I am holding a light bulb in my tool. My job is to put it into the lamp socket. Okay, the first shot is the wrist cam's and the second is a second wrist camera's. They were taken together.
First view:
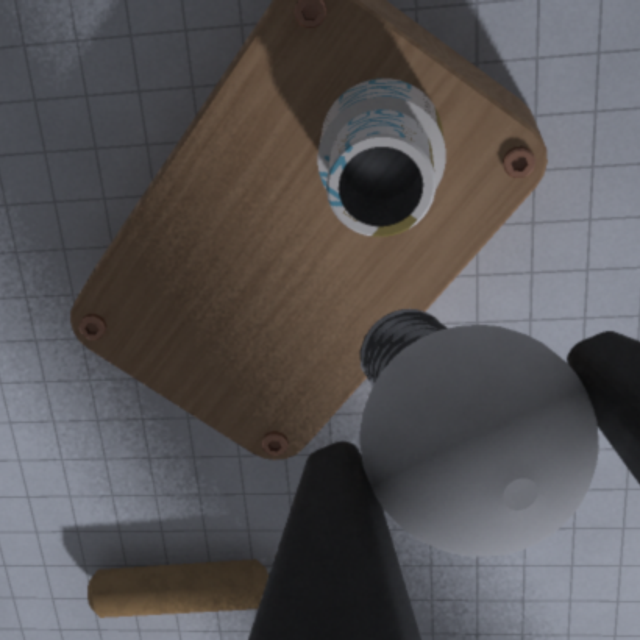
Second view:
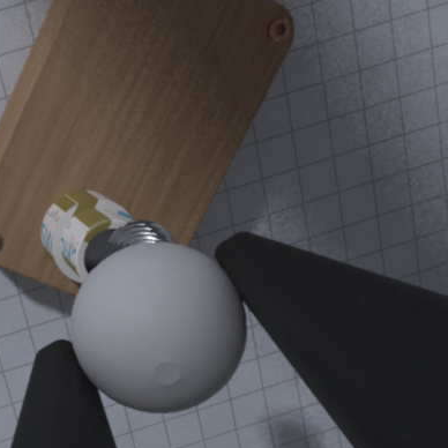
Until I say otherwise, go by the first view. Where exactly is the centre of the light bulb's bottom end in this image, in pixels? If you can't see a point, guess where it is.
(403, 350)
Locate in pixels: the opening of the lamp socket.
(380, 187)
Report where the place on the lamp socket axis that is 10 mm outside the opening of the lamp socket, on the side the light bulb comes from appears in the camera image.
(380, 211)
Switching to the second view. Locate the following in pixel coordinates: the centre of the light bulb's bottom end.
(139, 249)
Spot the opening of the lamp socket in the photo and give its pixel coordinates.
(112, 256)
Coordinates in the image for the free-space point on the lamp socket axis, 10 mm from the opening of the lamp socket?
(127, 269)
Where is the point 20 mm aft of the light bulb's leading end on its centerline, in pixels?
(151, 305)
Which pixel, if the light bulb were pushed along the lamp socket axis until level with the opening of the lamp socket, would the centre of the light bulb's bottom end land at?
(88, 212)
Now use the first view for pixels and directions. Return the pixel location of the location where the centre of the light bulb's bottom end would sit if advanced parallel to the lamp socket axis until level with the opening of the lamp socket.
(401, 254)
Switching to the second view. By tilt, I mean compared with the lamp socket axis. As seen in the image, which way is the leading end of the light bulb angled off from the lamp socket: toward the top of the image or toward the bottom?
top
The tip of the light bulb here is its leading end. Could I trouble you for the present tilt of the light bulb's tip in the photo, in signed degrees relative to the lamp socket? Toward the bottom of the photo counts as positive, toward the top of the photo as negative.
-10°
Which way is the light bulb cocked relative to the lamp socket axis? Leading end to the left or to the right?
right
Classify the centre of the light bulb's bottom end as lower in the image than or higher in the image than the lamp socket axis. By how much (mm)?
higher, 10 mm
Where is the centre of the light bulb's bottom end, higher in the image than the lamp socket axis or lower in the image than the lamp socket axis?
higher
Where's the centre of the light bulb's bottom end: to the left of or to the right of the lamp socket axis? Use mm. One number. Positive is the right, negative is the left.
-6
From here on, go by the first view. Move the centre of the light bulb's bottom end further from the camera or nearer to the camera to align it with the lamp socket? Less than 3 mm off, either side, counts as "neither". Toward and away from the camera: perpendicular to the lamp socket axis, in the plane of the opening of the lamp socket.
nearer
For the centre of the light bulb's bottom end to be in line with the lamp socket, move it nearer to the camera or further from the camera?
nearer
